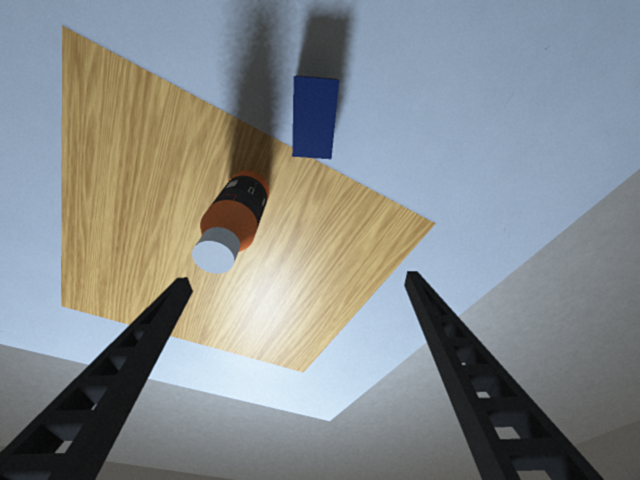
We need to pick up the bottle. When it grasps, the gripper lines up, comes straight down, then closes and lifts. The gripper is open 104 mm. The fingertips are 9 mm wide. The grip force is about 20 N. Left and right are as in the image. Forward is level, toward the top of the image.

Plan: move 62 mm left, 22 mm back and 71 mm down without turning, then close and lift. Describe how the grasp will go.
It's held firmly, and lifts cleanly.

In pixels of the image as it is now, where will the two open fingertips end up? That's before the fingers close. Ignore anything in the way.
(153, 242) and (291, 238)
